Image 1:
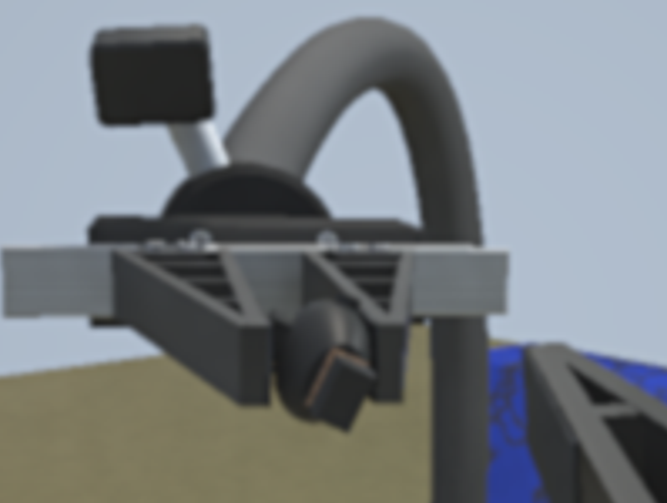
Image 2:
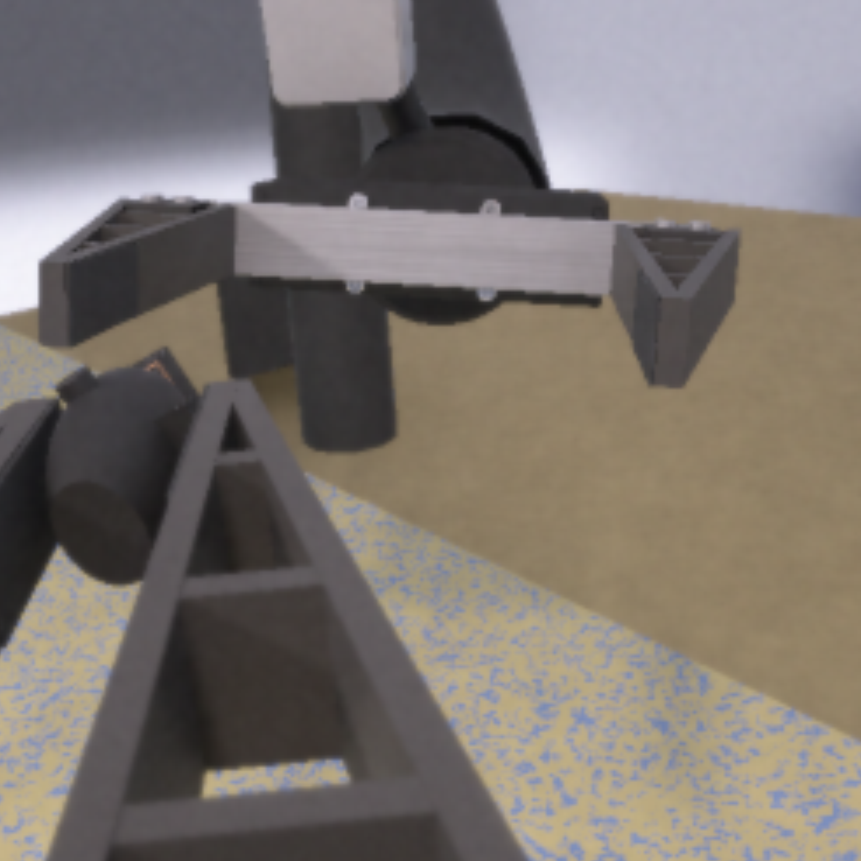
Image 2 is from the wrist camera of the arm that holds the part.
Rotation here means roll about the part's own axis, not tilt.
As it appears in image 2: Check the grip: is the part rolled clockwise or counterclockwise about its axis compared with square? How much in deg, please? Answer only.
25° counterclockwise
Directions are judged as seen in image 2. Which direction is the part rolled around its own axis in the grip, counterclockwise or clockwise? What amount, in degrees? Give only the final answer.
25° counterclockwise
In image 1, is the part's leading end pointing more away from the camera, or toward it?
Toward
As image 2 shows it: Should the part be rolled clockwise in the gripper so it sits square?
Yes
